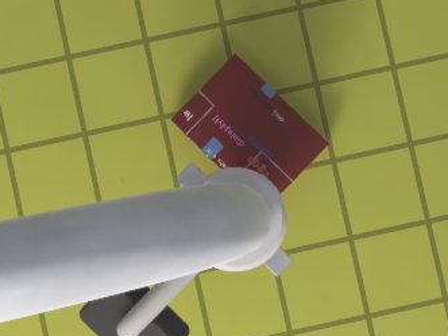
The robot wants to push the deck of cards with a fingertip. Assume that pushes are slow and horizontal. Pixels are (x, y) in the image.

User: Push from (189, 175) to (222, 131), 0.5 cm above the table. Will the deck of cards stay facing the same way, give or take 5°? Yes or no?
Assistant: No
